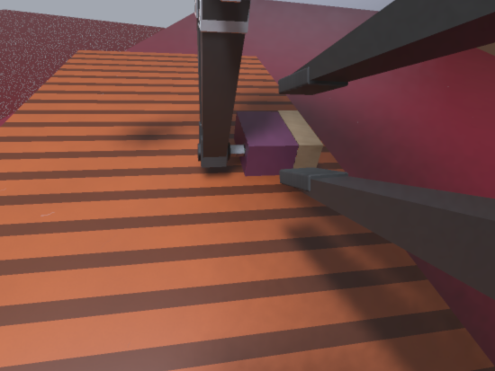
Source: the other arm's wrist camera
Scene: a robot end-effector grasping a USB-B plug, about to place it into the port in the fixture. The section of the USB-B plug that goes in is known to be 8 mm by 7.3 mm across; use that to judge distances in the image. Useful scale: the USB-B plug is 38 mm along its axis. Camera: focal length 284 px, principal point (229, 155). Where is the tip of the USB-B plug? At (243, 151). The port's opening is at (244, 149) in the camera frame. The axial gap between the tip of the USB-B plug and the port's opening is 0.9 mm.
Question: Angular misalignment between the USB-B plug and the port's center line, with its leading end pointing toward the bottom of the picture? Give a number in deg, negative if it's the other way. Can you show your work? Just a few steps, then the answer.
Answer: Leading end at (243, 151)
30 mm back along its center line: (207, 152)
If it were straight, that would be at (207, 151)
The difference has a component of 0.4 px toward the bottom of the picture
At about 1.21 px/mm, that's 0.4 / 1.21 = 0.3 mm
Its tail end leans asin(0.3 / 30) = 1° that way, so its leading end points toward the top of the picture
Final answer: -1
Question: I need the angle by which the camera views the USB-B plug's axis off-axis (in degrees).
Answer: 78
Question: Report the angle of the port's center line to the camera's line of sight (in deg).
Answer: 78
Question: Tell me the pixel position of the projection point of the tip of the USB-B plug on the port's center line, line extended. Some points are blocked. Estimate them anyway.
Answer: (242, 149)
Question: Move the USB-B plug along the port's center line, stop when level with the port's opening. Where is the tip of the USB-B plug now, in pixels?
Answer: (244, 151)
